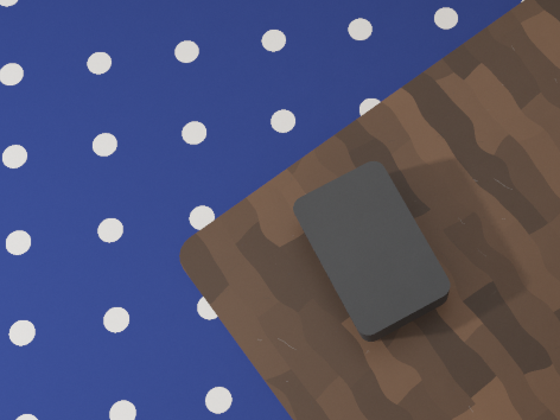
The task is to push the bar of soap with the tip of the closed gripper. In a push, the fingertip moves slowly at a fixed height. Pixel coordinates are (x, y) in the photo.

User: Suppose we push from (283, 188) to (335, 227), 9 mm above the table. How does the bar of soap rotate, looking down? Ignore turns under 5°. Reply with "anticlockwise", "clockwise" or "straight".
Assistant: straight

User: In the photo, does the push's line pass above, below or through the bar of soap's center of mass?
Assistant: Through it

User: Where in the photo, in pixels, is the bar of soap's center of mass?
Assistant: (372, 252)
